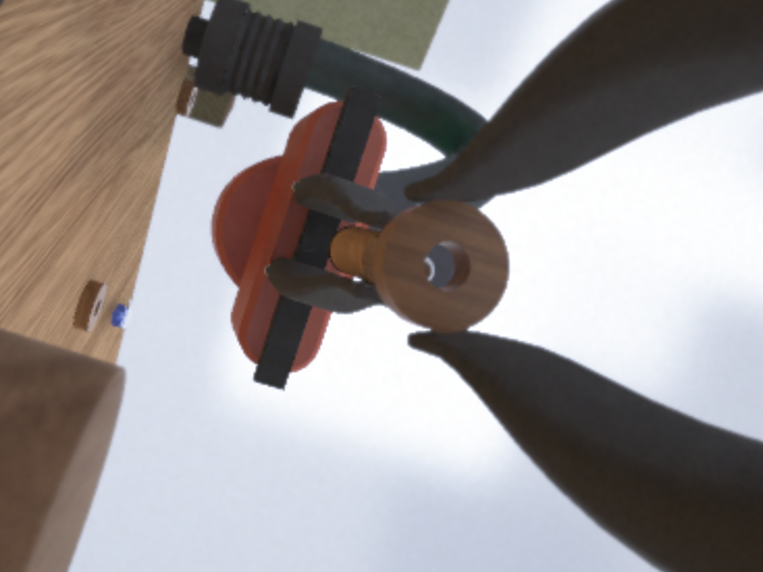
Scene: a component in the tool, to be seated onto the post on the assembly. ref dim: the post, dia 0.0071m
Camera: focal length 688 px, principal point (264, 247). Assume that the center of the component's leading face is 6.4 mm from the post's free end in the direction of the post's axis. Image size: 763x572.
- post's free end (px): (421, 271)
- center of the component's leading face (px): (433, 266)
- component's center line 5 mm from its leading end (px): (441, 266)
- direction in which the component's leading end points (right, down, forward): [-0.13, 0.02, 0.99]
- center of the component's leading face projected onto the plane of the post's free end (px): (422, 263)
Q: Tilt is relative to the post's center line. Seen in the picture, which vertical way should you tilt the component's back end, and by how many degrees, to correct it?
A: Down, 5.4°
